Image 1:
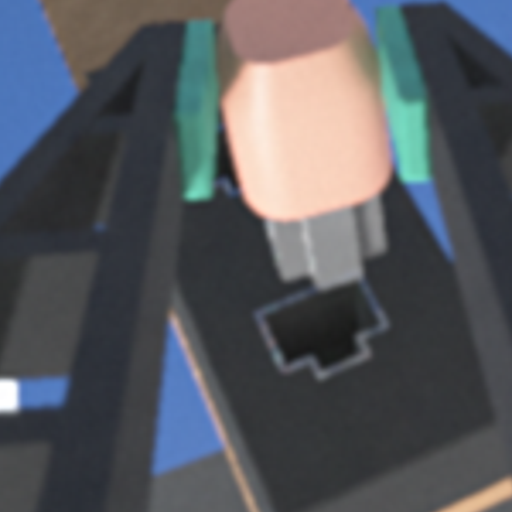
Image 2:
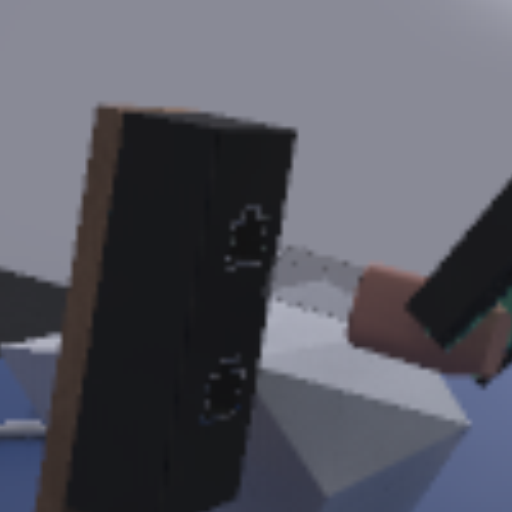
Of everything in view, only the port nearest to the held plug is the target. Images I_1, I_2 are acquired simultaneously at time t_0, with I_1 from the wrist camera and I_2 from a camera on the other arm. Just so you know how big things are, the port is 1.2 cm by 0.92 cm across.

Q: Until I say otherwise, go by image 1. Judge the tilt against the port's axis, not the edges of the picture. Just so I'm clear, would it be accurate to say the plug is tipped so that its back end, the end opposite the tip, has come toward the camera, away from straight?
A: No
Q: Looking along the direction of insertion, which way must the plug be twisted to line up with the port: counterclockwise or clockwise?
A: counterclockwise
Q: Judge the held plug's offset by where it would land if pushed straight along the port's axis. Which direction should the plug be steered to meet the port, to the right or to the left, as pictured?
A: It should be steered to the left.
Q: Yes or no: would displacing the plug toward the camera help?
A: Yes
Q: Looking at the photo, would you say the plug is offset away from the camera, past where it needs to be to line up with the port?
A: Yes
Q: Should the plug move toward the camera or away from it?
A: toward
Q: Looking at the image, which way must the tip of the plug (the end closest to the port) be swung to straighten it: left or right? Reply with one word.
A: left
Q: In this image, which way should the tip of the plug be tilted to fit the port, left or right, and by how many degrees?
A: Left, 3.3 degrees
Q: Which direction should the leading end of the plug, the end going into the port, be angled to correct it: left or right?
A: left
